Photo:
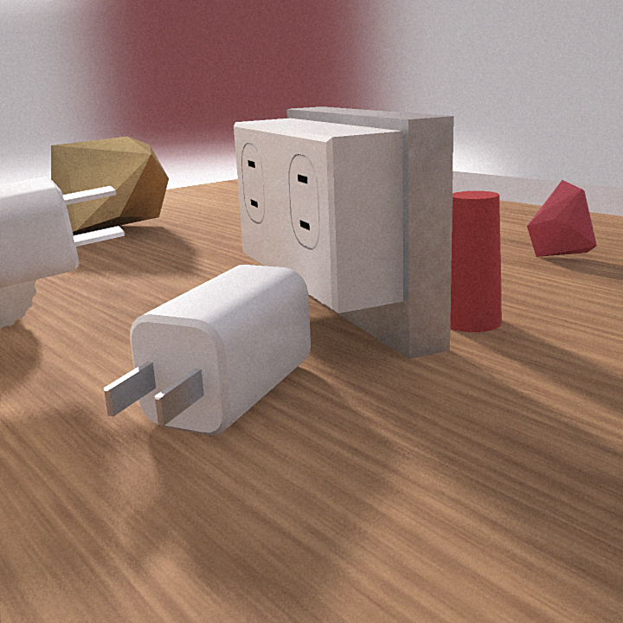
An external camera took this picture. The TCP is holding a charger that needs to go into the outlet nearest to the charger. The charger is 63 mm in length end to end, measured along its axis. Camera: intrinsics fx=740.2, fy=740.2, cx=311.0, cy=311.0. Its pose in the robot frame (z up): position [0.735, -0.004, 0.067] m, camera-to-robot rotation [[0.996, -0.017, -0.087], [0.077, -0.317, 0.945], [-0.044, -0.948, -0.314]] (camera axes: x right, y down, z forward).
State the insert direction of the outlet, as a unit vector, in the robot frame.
[0.88, 0.47, 0.00]
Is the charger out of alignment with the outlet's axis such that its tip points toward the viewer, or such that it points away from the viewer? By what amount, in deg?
2 degrees away
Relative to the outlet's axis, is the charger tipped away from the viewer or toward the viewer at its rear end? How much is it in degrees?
2 degrees toward
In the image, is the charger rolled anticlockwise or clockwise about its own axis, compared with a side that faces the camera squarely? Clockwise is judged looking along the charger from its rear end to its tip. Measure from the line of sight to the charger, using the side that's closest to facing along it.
clockwise
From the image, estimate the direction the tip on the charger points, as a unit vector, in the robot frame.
[0.86, 0.51, 0.09]
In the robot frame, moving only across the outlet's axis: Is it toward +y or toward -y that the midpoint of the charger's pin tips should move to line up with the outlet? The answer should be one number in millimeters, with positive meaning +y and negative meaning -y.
1
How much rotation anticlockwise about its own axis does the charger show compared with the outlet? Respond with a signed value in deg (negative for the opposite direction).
-4
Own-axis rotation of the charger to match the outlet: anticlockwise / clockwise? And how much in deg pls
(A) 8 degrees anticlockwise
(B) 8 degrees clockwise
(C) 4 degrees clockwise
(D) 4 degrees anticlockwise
D
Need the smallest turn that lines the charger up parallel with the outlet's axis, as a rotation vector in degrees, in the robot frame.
[-2, 4, -3]
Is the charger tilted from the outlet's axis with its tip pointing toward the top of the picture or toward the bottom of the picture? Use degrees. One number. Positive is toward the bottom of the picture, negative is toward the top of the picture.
-5
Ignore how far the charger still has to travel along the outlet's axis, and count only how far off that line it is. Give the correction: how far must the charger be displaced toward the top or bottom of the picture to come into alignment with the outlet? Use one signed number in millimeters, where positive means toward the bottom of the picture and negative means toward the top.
-4 mm
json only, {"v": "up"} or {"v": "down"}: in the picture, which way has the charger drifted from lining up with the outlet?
{"v": "down"}
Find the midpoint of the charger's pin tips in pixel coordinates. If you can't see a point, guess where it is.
(118, 210)
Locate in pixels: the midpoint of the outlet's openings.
(252, 183)
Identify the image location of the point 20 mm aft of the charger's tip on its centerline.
(50, 224)
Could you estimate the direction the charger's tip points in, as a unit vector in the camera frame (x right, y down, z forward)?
[0.89, -0.26, 0.38]
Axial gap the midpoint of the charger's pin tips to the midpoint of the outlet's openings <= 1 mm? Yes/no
no
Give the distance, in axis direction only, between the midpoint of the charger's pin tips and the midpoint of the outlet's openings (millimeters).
44
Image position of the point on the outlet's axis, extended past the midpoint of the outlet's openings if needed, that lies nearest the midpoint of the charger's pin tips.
(116, 198)
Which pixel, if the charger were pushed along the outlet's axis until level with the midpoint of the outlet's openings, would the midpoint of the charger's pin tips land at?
(254, 195)
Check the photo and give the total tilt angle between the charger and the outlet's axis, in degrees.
6
